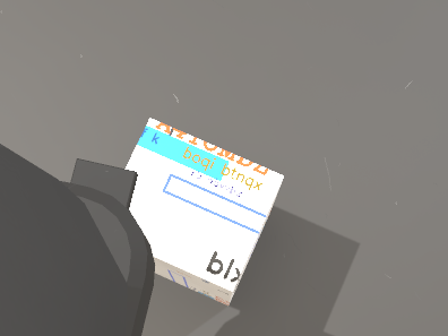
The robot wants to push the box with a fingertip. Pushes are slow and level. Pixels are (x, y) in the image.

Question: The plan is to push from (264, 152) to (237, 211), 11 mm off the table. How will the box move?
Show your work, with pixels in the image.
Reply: In the image, it goes mostly down.
The center of mass is at (193, 221). Projected to the push's height, it's at (194, 231).
The push's line passes right of the center of mass.
Pushing down, right of the center of mass, turns it clockwise.
Answer: It slides, and turns clockwise by about 10° (seen from above).
